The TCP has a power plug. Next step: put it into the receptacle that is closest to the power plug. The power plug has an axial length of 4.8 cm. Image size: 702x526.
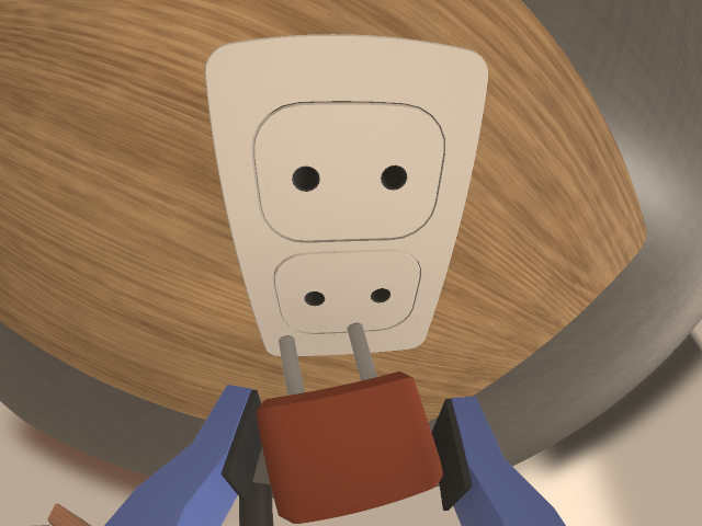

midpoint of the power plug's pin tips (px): (320,331)
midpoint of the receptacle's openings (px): (347,297)
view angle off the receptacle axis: 46°
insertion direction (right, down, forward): [-0.09, -0.62, 0.78]
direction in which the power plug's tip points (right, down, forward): [-0.24, -0.81, 0.54]
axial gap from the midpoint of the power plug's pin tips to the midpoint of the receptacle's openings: 9 mm
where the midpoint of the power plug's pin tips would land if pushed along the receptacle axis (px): (319,307)
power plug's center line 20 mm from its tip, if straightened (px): (322,398)

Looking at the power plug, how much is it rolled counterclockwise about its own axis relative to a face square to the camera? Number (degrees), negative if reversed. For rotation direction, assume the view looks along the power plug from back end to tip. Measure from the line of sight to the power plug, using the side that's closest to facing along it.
-4

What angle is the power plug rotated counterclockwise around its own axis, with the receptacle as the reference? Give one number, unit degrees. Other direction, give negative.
-1

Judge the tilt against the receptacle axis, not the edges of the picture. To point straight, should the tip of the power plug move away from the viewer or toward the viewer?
away

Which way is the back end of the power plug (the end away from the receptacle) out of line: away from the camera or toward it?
Away from the camera

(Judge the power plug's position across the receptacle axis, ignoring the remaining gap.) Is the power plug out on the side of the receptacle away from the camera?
Yes

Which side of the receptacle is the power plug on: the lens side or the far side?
the far side
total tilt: 20°
